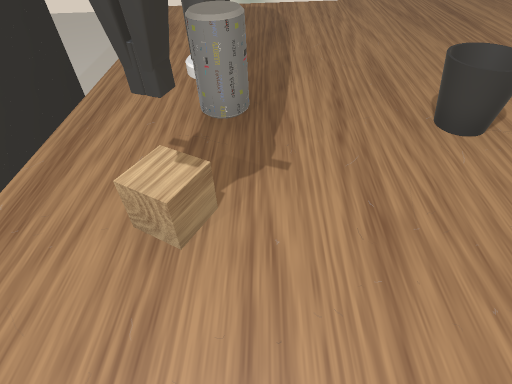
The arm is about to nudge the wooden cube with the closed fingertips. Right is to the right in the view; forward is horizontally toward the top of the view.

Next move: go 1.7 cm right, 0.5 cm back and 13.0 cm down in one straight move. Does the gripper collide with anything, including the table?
Yes
